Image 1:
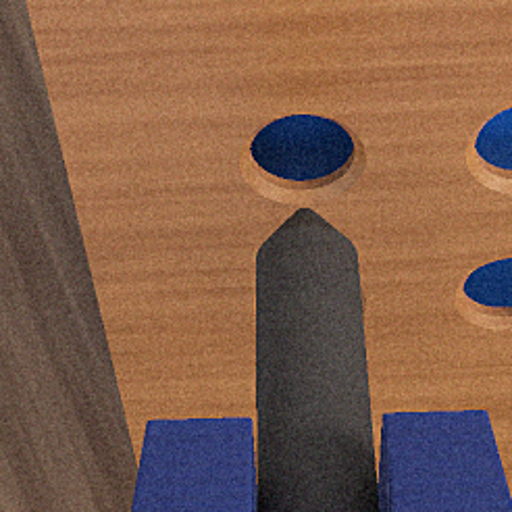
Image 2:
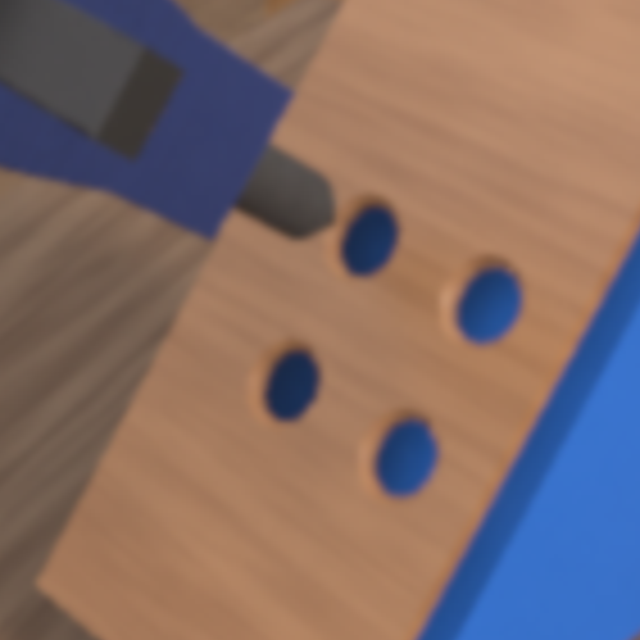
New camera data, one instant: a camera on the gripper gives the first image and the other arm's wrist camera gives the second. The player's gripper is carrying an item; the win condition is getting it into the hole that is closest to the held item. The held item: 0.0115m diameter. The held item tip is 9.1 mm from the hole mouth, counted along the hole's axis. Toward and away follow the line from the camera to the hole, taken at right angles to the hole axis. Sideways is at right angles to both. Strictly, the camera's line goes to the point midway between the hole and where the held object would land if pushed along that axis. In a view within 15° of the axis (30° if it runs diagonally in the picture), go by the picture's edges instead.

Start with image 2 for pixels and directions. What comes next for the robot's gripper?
It's lined up and straight, so slide it straight in.
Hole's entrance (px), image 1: [302, 161]
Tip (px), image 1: [304, 215]
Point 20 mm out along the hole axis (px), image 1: [308, 288]
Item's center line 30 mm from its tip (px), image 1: [314, 438]
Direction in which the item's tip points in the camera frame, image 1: [-0.03, -0.69, 0.72]
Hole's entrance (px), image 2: [361, 238]
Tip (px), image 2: [329, 220]
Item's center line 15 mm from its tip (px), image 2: [273, 188]
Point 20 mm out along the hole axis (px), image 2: [289, 197]
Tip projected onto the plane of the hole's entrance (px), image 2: [361, 237]
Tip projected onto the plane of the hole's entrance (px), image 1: [302, 160]
